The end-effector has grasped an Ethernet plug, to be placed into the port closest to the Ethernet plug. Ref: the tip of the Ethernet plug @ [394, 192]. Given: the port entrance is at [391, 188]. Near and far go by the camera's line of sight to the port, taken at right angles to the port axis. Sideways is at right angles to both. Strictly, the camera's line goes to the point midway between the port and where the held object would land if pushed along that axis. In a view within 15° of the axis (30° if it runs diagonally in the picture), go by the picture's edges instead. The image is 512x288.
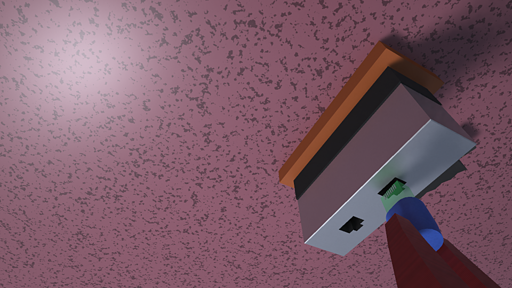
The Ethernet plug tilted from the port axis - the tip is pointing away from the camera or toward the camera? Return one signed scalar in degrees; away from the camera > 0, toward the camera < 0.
14
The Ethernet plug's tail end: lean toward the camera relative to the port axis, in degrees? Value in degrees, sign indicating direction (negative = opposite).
14
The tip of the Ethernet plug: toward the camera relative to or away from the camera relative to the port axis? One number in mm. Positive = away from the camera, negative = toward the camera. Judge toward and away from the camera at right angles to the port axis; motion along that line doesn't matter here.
-0.1
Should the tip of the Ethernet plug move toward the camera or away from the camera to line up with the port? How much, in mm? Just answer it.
Away, 0.1 mm
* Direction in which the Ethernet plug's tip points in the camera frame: [0.11, -0.41, 0.91]
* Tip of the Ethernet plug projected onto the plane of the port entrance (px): [392, 187]
